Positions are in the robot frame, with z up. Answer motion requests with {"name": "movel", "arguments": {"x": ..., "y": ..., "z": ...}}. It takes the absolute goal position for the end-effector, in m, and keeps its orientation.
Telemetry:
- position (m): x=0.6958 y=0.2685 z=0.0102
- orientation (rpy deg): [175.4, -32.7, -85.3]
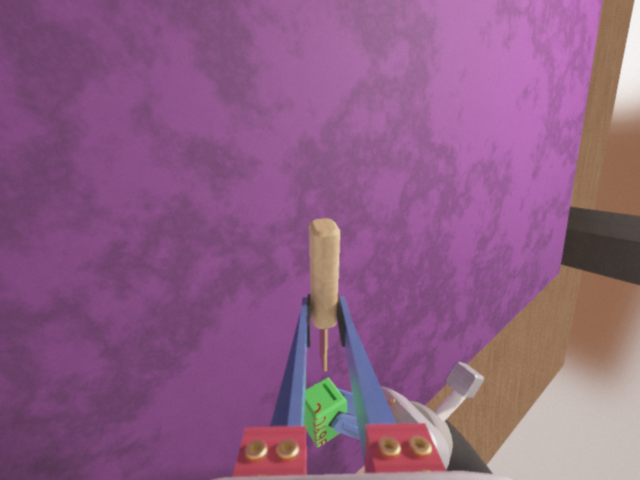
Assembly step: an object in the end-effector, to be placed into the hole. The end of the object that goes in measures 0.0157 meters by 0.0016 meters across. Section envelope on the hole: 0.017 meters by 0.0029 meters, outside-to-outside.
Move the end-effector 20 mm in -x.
{"name": "movel", "arguments": {"x": 0.6758, "y": 0.2685, "z": 0.0102}}
